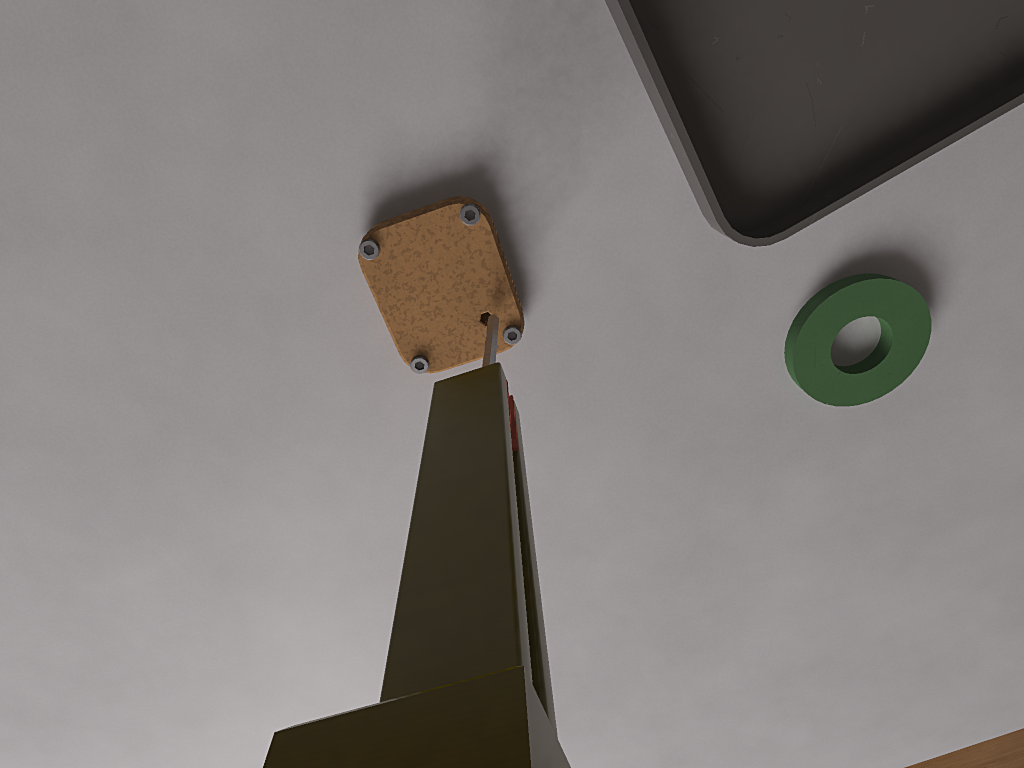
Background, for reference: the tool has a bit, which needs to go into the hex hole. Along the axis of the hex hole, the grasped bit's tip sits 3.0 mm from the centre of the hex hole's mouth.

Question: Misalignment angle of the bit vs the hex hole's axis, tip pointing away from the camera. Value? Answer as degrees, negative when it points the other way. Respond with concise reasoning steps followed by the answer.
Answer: Tip at (493, 319)
30 mm back along its center line: (489, 358)
If it were straight, that would be at (495, 356)
The difference has a component of 2.0 px away from the camera
At about 3.39 px/mm, that's 2.0 / 3.39 = 0.6 mm
Its rear end leans asin(0.6 / 30) = 1° that way, so its tip points towards the camera
Answer: -1
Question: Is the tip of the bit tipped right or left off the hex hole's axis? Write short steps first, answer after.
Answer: Tip at (493, 319)
30 mm back along its center line: (489, 358)
If it were straight, that would be at (495, 356)
The difference has a component of 6.1 px left
At about 3.68 px/mm, that's 6.1 / 3.68 = 1.7 mm
Its rear end leans asin(1.7 / 30) = 3° that way, so its tip points right
Answer: right
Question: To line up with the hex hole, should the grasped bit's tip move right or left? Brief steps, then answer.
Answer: Tip at (493, 319), hex hole at (486, 318)
Gap along the axis ≈ 3.0 mm
Pushed straight in, it lands at (493, 316)
Its miss has a component of 6.9 px right
Scale that way ≈ 3.1 px/mm
Offset = 6.9 / 3.1 = 2.2 mm
Answer: left
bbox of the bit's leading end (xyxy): [487, 314, 499, 325]
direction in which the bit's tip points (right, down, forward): [0.01, -0.45, 0.89]
